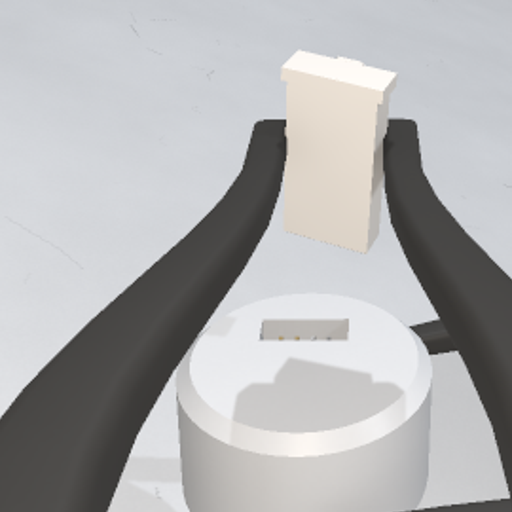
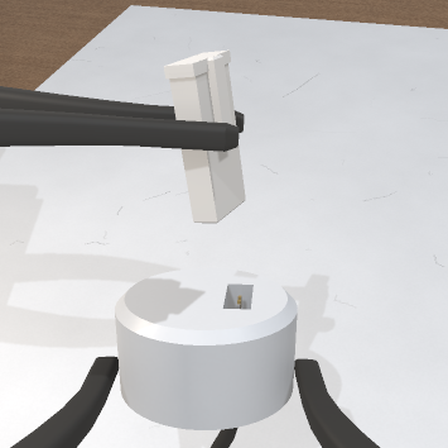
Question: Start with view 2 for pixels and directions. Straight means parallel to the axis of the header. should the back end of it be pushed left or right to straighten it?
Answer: right
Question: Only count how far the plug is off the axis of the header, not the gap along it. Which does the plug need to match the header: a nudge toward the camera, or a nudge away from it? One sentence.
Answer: It needs a nudge away from the camera.
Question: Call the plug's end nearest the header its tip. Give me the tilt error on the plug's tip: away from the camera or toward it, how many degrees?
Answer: Away from the camera, 2.2°
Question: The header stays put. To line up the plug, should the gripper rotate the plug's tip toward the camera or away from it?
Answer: Rotate the tip 2.2° toward the camera.
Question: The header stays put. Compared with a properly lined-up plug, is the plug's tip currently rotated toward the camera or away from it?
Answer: The tip is rotated 2.2° away from the camera.
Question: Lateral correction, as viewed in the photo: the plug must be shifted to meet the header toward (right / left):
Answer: Right
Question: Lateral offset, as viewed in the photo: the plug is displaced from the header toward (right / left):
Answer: Left
